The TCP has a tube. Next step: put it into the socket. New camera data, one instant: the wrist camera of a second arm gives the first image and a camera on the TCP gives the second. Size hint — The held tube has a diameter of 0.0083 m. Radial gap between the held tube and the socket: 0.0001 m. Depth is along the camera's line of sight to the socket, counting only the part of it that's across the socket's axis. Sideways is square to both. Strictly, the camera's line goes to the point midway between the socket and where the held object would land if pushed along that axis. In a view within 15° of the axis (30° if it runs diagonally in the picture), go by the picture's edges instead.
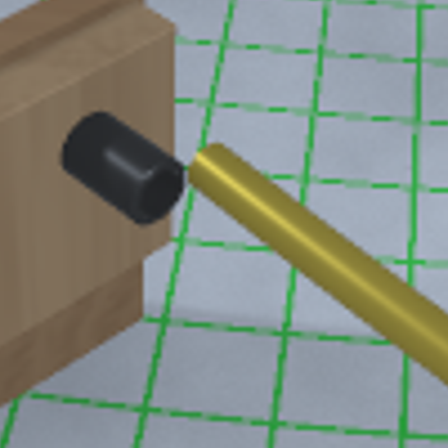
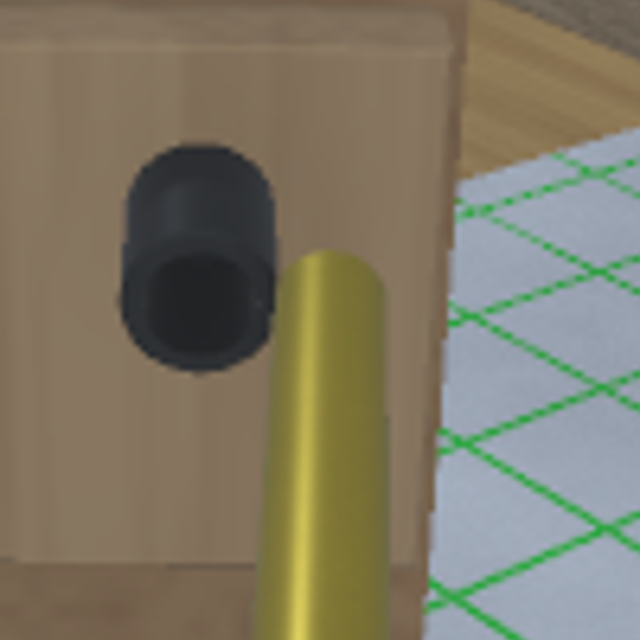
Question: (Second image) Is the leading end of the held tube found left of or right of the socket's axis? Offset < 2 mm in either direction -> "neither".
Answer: Right
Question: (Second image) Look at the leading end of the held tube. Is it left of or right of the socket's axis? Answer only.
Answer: Right
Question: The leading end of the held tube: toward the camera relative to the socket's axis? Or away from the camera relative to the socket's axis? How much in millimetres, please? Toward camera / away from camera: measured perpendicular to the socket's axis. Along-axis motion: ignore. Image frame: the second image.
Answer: 0 mm
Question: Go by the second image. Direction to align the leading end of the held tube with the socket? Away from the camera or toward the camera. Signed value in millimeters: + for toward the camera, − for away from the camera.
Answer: 0
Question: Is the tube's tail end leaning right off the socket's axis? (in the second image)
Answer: No
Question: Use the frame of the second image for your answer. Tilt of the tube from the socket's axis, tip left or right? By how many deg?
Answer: Right, 3°
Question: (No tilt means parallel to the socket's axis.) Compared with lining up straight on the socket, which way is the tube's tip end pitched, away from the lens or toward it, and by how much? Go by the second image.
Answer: Toward the lens, 2°
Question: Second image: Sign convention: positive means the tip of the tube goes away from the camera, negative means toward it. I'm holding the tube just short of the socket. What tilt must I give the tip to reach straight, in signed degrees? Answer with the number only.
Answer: 2
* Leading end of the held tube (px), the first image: (207, 164)
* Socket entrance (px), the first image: (160, 194)
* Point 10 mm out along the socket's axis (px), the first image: (206, 226)
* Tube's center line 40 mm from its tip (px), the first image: (392, 307)
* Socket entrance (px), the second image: (199, 305)
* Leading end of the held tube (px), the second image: (331, 300)
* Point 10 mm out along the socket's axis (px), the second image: (199, 369)
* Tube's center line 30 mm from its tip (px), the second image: (324, 529)
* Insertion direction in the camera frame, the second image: [0.00, -0.60, 0.80]
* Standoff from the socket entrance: 0 mm
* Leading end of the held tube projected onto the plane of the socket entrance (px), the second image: (330, 297)
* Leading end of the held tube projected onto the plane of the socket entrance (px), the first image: (205, 163)
